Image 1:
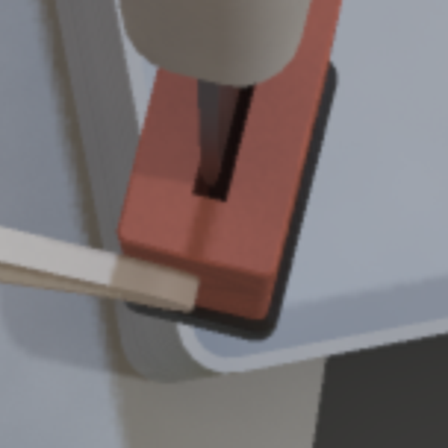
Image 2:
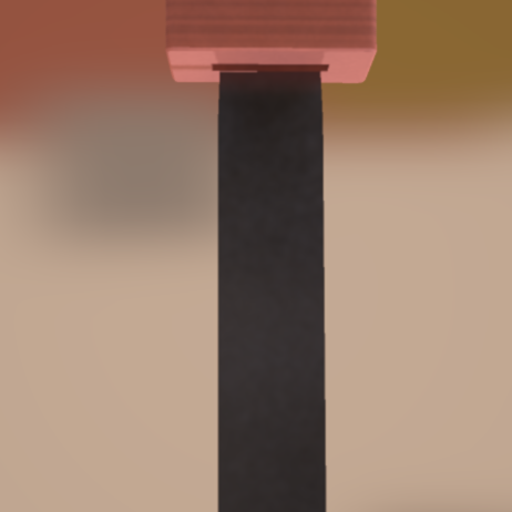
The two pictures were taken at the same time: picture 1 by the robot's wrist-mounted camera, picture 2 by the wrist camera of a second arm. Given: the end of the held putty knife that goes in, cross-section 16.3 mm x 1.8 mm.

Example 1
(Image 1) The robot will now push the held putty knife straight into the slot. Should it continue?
Yes. It's lined up and straight, so guide it straight in.
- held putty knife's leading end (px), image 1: (228, 112)
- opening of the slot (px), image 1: (229, 113)
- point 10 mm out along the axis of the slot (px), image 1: (230, 96)
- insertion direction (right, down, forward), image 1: [0.01, 0.02, 1.00]
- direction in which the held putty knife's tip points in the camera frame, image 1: [0.01, 0.02, 1.00]
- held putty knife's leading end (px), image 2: (270, 72)
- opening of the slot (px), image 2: (270, 67)
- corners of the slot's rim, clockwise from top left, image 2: (211, 63), (329, 64), (327, 71), (212, 70)
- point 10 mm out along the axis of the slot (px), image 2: (270, 130)
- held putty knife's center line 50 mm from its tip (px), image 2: (271, 394)
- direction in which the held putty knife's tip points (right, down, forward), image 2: [0.00, -1.00, 0.08]
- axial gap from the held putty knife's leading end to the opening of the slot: 0.8 mm
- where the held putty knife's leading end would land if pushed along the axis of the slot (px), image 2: (270, 67)
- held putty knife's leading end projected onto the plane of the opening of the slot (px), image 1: (228, 113)
